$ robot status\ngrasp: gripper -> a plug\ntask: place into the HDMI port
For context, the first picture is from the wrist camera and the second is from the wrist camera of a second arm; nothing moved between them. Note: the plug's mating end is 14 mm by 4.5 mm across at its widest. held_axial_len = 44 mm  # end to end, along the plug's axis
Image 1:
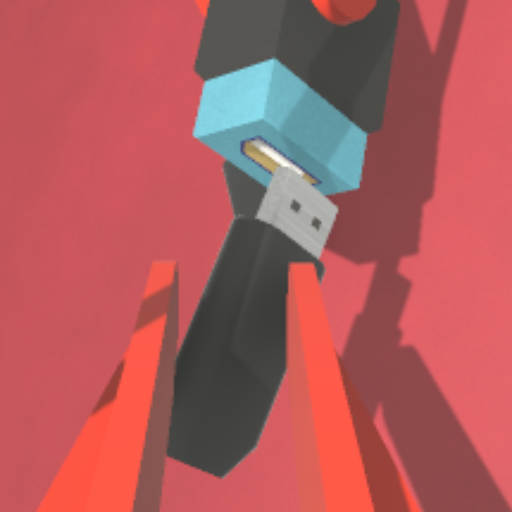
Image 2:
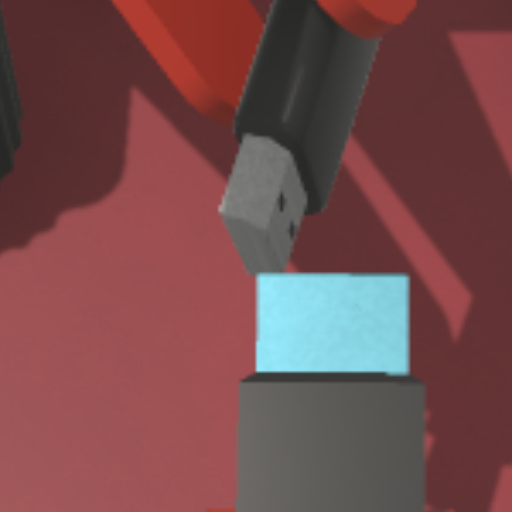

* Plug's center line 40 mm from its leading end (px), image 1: [201, 442]
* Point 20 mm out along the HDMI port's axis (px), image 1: [254, 282]
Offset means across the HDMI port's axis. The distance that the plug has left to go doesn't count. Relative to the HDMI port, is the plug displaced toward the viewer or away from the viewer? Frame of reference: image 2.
Toward the viewer
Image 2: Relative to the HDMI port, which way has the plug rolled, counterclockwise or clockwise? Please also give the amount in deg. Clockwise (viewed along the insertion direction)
Clockwise, 9 degrees
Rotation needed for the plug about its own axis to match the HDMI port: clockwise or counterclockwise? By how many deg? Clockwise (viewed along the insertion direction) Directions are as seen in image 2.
Counterclockwise, 9 degrees
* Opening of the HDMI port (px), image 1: [277, 163]
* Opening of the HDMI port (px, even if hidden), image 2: [332, 316]
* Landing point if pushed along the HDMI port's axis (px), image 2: [252, 309]
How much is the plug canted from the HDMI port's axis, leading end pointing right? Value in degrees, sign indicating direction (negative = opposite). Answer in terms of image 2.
-16
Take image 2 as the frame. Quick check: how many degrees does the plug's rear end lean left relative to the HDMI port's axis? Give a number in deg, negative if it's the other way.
-16
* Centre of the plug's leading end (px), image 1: [304, 186]
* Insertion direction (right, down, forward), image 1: [0.18, -0.91, 0.37]
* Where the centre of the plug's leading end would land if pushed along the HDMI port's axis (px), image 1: [311, 148]
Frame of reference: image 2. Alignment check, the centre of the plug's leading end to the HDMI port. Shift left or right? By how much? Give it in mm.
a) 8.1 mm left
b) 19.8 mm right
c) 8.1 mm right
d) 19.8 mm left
c
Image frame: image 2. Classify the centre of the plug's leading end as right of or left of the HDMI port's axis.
Left
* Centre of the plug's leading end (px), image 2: [253, 249]
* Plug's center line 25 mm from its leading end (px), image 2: [324, 35]
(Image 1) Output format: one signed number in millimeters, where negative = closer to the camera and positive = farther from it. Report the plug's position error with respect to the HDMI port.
-6.9
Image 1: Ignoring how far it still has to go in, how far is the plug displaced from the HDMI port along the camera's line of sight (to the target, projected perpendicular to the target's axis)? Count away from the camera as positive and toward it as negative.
-6.9 mm
